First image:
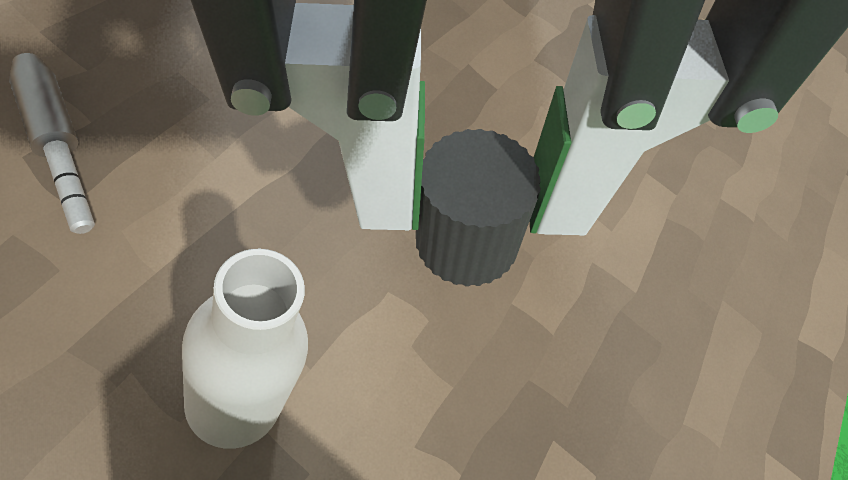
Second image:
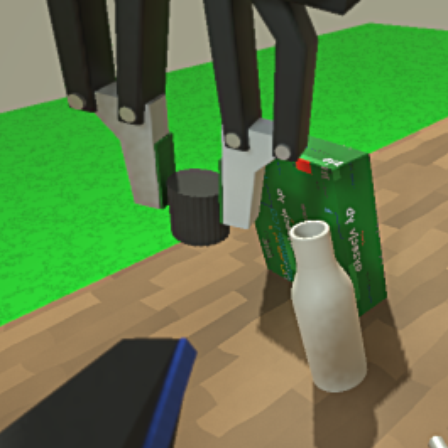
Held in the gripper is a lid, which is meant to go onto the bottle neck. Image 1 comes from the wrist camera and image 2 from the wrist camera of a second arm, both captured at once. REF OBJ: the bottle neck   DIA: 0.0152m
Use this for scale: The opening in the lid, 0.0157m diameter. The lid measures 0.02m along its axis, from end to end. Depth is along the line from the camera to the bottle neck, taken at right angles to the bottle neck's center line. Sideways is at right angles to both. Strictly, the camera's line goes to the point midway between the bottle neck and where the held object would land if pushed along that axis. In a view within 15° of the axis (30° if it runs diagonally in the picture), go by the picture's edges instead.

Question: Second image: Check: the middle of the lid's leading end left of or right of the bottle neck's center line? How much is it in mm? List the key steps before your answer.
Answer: Leading end at (201, 231), bottle neck at (309, 229)
Gap along the axis ≈ 6.8 mm
Pushed straight on, it lands at (206, 246)
Its miss has a component of 103.5 px left
Scale that way ≈ 2.76 px/mm
Offset = 103.5 / 2.76 = 37.5 mm
Answer: left, 37.5 mm
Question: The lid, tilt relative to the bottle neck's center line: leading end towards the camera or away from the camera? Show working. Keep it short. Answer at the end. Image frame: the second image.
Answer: If it were straight, the lid would be seen about 64° from end-on
It's seen about 55° from end-on
Its back end leans 64 - 55 = 9° towards the camera, so its leading end points away from the camera
Answer: away
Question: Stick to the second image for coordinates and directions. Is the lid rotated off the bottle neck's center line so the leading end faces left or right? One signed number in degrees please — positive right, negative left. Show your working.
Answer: Leading end at (201, 231)
20 mm back along its center line: (198, 182)
If it were straight, that would be at (182, 180)
The difference has a component of 14.9 px right
At about 3.15 px/mm, that's 14.9 / 3.15 = 4.7 mm
Its back end leans asin(4.7 / 20) = 14° that way, so its leading end points left
Answer: -14
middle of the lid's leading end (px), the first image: (467, 239)
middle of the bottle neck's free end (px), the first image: (260, 287)
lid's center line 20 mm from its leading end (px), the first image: (480, 176)
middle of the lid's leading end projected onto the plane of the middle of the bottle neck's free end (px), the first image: (454, 256)
